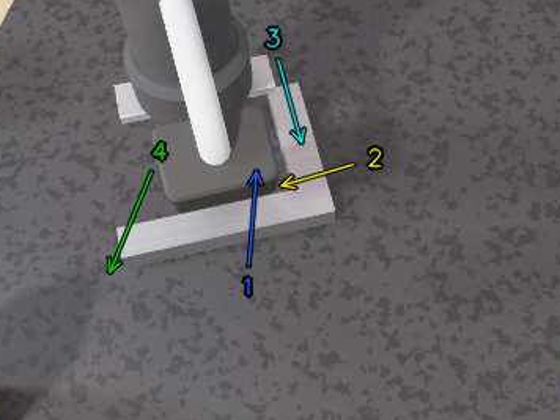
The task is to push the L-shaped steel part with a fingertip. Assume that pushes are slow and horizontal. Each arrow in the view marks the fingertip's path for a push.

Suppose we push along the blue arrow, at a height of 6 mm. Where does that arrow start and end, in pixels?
From [248, 265] to [256, 171]

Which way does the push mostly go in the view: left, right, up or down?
up

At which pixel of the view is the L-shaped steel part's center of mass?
[254, 192]

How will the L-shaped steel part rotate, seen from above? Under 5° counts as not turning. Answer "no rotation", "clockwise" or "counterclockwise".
no rotation
